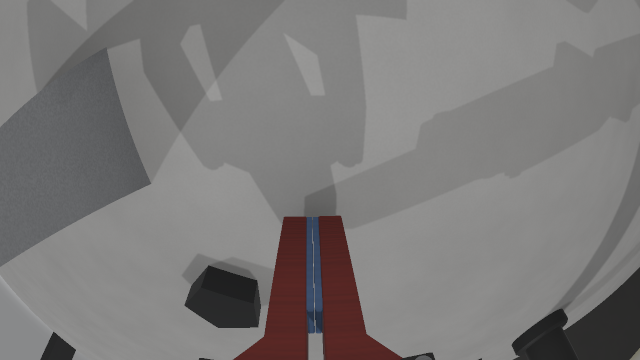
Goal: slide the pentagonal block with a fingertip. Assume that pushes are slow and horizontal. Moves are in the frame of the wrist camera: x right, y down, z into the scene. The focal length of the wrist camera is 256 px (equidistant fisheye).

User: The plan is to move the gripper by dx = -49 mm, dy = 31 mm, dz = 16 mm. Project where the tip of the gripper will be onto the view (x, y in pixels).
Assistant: (210, 284)

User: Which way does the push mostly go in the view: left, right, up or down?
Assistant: left

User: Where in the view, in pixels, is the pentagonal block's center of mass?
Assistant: (225, 301)

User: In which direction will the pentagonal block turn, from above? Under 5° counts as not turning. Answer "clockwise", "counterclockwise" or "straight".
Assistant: counterclockwise
